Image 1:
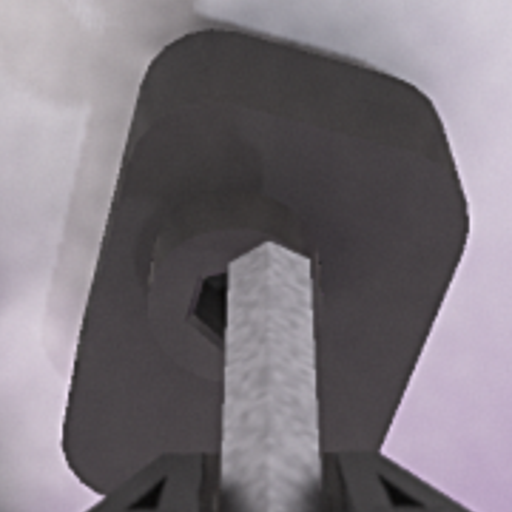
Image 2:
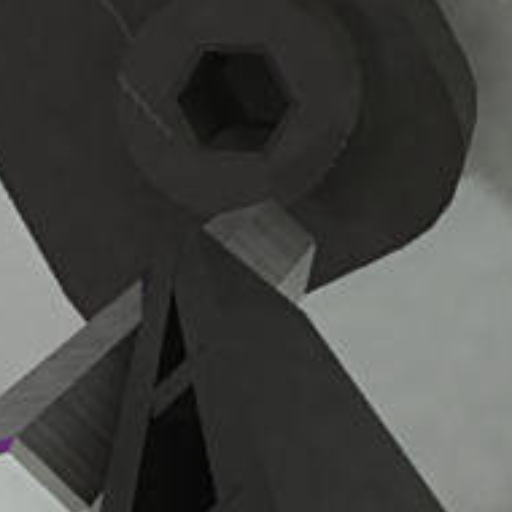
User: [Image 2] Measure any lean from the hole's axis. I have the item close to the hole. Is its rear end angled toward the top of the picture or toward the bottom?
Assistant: Top
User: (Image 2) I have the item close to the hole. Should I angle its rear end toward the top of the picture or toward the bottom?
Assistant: Bottom
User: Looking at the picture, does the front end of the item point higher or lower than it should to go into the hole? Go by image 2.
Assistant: lower
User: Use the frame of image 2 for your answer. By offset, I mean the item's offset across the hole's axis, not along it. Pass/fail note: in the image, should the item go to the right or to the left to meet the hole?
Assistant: To the left
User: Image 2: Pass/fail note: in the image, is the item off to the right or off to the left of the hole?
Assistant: Off to the right
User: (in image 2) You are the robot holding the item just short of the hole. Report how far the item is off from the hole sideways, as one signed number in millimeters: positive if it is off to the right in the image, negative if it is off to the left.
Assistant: +4.8 mm
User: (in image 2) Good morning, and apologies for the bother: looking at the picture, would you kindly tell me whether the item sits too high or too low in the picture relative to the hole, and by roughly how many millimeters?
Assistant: Too low, by 9.8 mm
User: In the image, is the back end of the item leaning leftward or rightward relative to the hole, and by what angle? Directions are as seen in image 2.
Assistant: Leftward, 2°
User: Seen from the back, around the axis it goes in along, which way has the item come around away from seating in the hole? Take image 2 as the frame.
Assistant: Counterclockwise
